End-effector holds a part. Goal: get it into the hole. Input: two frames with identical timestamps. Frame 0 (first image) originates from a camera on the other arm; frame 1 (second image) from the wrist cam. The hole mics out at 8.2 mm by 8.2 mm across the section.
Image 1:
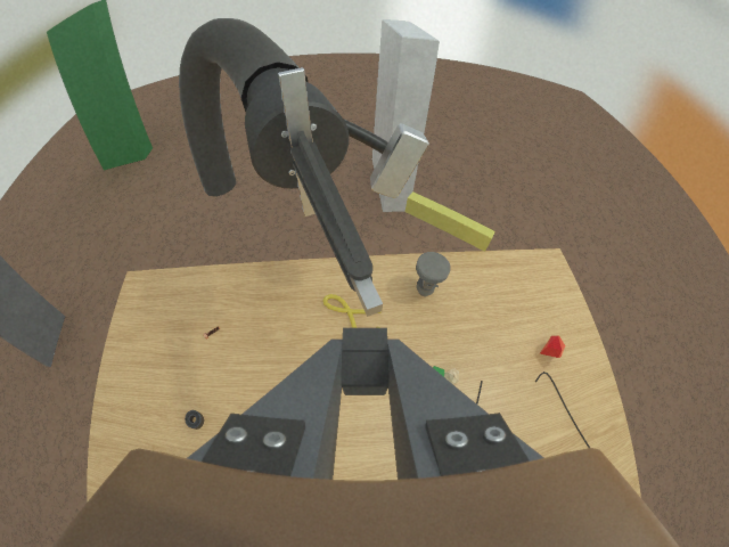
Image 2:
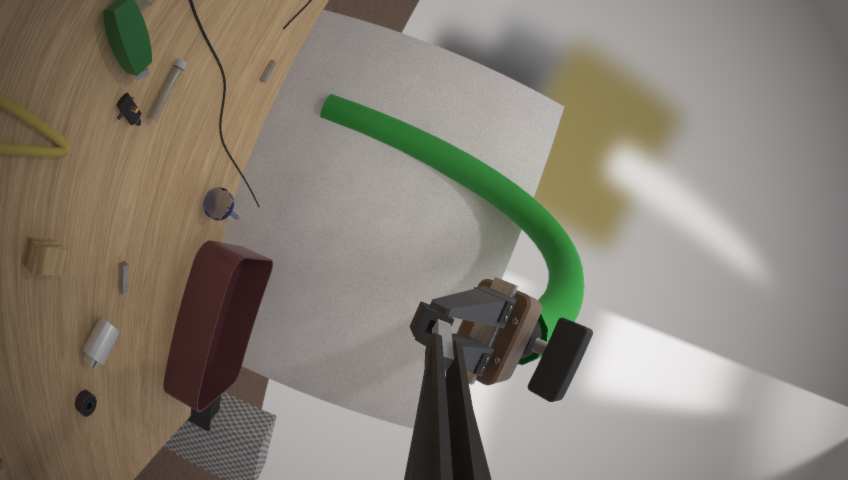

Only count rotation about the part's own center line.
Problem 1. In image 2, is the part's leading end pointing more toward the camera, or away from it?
away
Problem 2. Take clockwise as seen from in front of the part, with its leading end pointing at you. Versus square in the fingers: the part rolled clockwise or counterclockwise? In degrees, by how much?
0°
